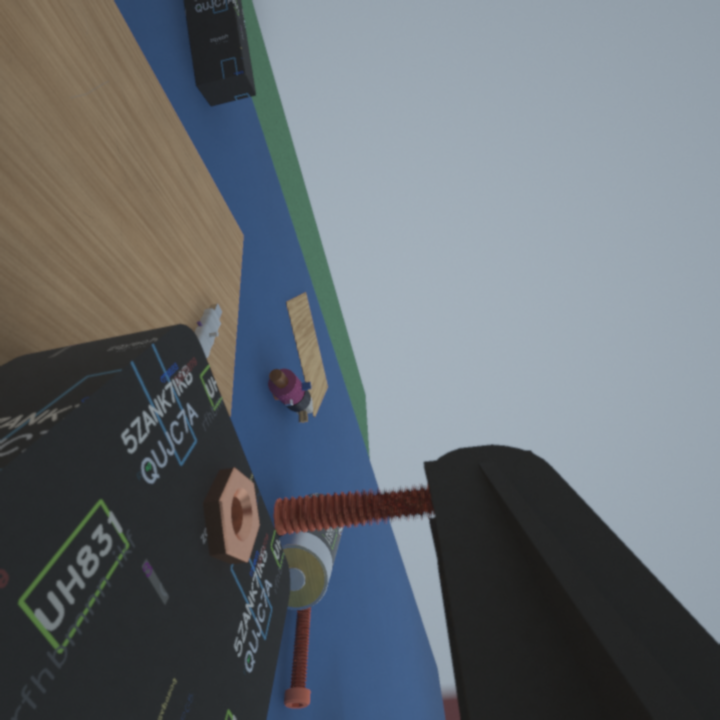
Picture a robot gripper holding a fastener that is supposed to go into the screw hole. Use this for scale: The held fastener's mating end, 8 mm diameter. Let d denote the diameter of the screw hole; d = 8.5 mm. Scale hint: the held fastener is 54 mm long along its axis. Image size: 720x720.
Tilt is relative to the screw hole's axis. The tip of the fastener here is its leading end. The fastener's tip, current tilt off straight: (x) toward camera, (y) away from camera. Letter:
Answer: x

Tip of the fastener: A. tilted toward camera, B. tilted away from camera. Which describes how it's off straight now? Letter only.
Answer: A

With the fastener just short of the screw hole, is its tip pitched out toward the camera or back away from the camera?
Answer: Out toward the camera

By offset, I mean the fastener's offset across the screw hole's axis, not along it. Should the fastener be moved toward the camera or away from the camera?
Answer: away from the camera

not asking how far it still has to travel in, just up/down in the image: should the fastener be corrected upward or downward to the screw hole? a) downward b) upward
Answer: b

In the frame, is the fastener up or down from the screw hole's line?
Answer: It's down from the line in the frame.

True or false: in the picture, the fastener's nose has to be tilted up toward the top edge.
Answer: False

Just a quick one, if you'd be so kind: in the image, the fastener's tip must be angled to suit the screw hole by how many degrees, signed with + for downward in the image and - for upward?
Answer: +2°
